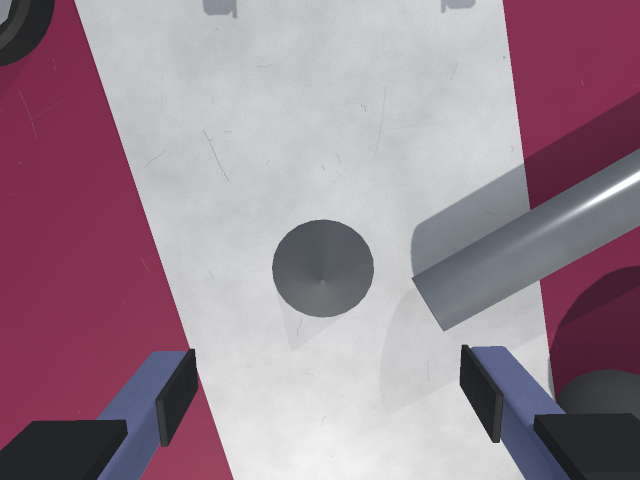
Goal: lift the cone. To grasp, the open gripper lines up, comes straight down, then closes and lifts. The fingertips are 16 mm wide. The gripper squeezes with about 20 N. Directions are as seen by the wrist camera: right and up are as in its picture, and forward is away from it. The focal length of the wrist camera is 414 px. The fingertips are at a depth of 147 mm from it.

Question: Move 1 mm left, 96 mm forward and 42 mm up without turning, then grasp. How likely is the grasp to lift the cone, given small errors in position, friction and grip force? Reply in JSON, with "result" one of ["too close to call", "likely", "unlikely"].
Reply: {"result": "unlikely"}

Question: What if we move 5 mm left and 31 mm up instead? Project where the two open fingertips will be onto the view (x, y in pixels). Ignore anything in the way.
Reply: [182, 282] and [444, 277]

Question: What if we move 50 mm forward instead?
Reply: [228, 335] and [424, 331]
